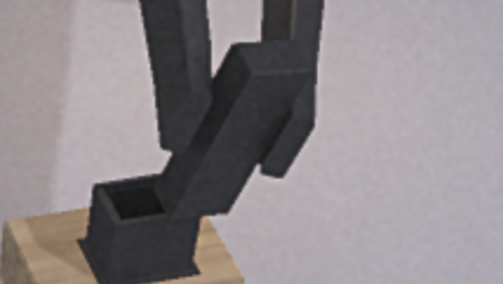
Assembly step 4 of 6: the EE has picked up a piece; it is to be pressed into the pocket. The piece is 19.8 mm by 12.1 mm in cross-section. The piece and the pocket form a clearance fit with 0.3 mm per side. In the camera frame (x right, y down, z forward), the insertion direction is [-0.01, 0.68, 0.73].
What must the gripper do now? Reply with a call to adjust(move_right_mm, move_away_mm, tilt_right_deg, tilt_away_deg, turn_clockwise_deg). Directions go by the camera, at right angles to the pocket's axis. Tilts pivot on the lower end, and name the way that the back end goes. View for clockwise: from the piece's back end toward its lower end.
adjust(-12.3, 5.1, -14, 4, 5)
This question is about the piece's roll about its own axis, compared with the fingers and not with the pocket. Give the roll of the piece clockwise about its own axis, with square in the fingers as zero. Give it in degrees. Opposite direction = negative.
-24.0
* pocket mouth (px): [147, 197]
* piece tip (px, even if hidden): [189, 202]
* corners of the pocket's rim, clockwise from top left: [107, 189], [172, 178], [187, 205], [122, 216]
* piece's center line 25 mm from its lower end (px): [223, 143]
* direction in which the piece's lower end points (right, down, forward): [-0.23, 0.57, 0.79]
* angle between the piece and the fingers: 90.0°
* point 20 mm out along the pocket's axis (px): [155, 143]
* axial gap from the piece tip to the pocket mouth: 4.5 mm
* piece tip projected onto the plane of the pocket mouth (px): [187, 214]
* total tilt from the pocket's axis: 15.0°
